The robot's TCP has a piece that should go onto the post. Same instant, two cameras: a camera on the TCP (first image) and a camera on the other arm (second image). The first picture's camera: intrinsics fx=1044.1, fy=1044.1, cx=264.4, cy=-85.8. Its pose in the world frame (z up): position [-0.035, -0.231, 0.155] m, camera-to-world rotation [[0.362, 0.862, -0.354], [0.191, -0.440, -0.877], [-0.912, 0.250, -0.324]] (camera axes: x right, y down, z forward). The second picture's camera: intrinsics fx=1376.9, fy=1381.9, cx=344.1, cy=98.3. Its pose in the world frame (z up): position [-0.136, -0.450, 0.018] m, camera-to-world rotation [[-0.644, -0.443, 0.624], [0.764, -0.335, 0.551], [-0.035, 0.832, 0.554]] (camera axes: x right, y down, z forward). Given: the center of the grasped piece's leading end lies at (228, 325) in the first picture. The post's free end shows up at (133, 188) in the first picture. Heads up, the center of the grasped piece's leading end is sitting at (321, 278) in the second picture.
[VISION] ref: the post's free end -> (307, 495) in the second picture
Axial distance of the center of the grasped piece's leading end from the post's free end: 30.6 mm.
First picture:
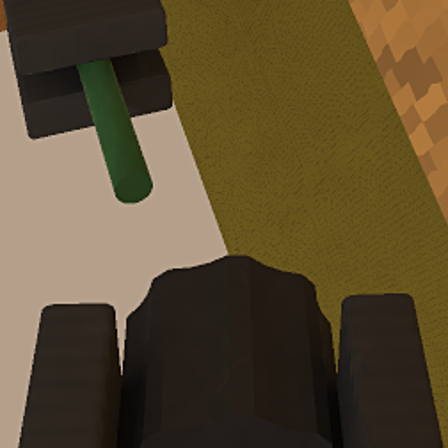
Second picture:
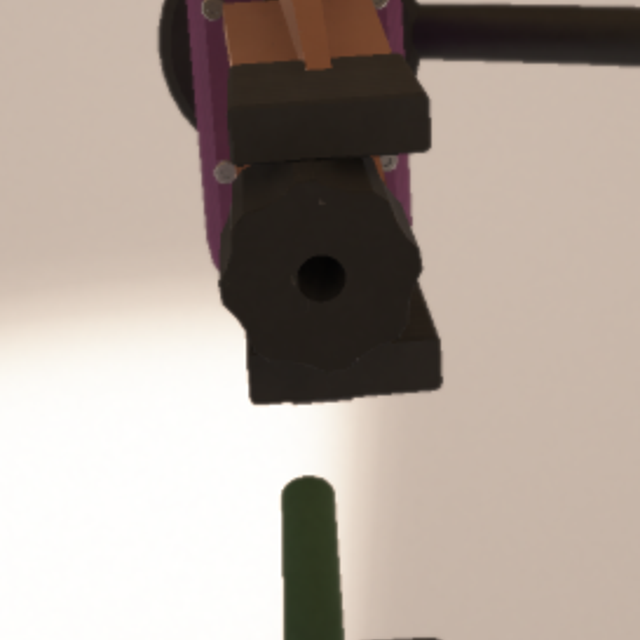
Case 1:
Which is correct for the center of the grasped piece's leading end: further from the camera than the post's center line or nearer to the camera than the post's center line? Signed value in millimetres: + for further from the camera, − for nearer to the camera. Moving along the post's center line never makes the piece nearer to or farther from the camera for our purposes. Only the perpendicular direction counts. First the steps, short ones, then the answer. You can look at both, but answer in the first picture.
The first picture: leading end at (228, 325), post at (133, 188)
The second picture: leading end at (321, 278), post at (307, 495)
Let g be the gap along the axis, d the offset away from the first picture's camera, and s the offset to the right in the first picture
s ≈ 5.9 mm
In the first picture it looks 19.4 mm out along the axis: 0.68 g + 0.73 d - 0.02 s = 19.4
In the second picture it looks 2.8 mm across the axis (right is positive): -0.98 d + 0.18 s = 2.8
Solving: g = 30.6 mm, d = -1.8 mm
Answer: -1.8
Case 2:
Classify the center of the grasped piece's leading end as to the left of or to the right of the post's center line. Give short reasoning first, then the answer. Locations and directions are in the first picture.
Leading end at (228, 325), post at (133, 188)
Gap along the axis ≈ 30.6 mm
Pushed straight on, it lands at (169, 165)
Its miss has a component of 40.8 px to the right
Scale that way ≈ 6.89 px/mm
Offset = 40.8 / 6.89 = 5.9 mm
Answer: Right
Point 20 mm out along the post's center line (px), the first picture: (166, 289)
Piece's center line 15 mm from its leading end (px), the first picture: (230, 438)
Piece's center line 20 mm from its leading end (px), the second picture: (312, 228)
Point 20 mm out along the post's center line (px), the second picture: (302, 371)
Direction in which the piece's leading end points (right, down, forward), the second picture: [0.08, 0.21, -0.97]
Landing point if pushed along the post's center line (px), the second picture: (333, 454)
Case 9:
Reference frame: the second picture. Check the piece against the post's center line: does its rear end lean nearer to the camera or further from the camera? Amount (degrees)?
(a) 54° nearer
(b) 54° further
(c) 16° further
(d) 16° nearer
c
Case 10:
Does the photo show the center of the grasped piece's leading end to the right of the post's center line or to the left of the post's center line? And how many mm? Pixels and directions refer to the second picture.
Right, 2.8 mm
